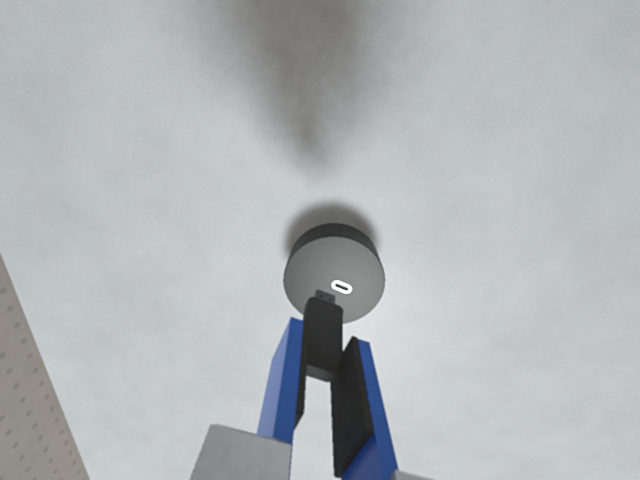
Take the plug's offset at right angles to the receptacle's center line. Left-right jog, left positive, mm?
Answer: -7.4 mm

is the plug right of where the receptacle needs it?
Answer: no

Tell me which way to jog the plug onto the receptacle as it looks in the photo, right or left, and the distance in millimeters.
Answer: Right, 7.4 millimeters

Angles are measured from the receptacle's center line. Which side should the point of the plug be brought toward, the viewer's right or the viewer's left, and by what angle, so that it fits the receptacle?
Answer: The viewer's left, 3°

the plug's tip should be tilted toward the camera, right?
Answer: no

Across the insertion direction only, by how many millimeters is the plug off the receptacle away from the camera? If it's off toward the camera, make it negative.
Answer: -21.6 mm

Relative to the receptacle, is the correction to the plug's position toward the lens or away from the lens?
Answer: Away from the lens

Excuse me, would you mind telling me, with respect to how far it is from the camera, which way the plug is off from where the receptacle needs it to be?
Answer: Too near the camera
